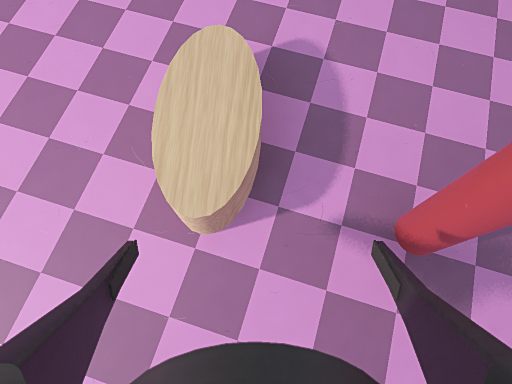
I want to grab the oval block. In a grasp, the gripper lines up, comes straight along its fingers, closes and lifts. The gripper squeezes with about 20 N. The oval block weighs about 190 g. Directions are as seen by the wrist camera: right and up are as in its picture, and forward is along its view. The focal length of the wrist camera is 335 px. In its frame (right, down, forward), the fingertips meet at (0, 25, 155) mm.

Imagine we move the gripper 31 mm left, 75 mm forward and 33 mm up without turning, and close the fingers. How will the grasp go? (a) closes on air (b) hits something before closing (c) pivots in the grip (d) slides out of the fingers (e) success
e

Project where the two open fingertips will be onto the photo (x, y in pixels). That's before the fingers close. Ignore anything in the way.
(131, 180) and (288, 181)

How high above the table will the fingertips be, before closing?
9 mm

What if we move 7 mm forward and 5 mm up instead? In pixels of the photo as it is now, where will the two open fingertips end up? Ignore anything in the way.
(143, 233) and (367, 234)

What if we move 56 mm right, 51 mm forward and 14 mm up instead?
(258, 210) and (434, 210)
